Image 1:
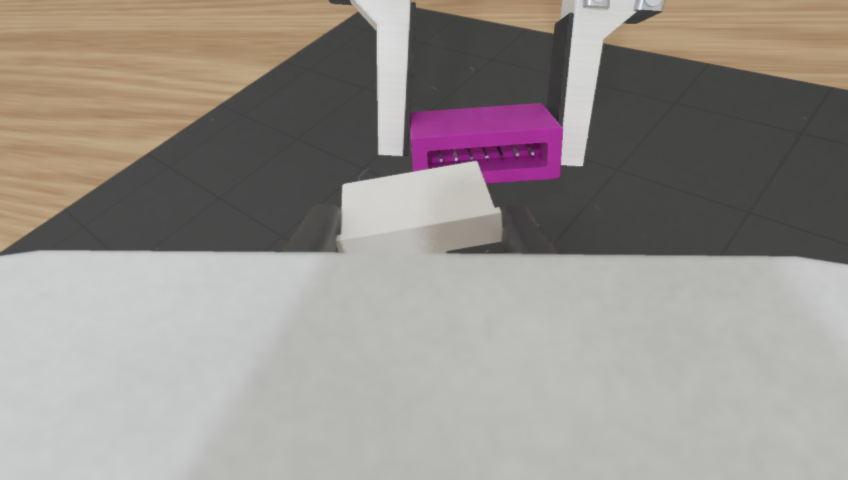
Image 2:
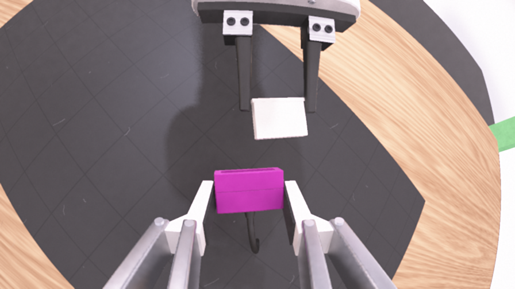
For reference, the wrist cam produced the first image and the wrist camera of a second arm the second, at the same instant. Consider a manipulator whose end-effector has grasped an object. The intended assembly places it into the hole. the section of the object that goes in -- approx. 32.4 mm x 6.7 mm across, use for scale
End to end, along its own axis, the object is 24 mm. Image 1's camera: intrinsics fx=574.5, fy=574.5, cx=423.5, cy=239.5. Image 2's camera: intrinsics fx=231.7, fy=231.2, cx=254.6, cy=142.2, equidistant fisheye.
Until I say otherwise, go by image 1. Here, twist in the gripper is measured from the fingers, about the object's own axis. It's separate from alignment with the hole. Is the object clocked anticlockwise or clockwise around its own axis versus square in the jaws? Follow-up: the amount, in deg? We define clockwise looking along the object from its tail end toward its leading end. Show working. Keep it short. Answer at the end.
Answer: Across its leading end, its midline runs from x=345, y=195 to x=478, y=172
Square in the fingers, that would run from x=343, y=186 to x=478, y=181
So it's rolled about 9° anticlockwise
=> 9° anticlockwise

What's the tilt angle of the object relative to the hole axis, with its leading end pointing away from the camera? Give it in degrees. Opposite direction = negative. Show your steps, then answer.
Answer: If it were straight, the object would be seen about 23° from end-on
It's seen about 30° from end-on
Its tail end leans 30 - 23 = 7° further from the camera, so its leading end points nearer to the camera
=> -7

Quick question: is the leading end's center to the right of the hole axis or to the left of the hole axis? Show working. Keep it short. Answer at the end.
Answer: Leading end at x=411, y=184, hole at x=487, y=158
Gap along the axis ≈ 19.5 mm
Pushed straight in, it lands at x=409, y=155
Its miss has a component of 75.1 px to the left
Scale that way ≈ 3.71 px/mm
Offset = 75.1 / 3.71 = 20.2 mm
=> Left

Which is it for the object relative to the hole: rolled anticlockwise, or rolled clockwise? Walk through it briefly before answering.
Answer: Across its leading end, its midline runs from x=345, y=195 to x=478, y=172
Matched to the hole, that would run from x=344, y=190 to x=478, y=178
So it's rolled about 5° anticlockwise
=> Anticlockwise

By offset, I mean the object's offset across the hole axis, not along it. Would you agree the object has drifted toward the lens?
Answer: Yes

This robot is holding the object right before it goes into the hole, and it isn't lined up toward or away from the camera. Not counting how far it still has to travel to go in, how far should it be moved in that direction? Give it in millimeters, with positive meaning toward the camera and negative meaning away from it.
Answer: -6.5 mm
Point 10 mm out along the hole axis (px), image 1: x=493, y=172
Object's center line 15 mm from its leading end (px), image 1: x=417, y=218
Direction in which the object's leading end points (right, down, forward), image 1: [-0.10, -0.57, 0.81]
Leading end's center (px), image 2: x=281, y=137
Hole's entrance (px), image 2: x=247, y=170
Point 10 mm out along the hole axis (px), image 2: x=247, y=154
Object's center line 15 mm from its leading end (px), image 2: x=279, y=113
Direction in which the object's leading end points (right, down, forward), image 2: [0.09, 0.99, -0.07]
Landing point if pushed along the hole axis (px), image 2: x=282, y=169

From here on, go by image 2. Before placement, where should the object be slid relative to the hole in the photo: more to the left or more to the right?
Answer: It should be slid more to the left.

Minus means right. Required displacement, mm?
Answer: 21.2 mm
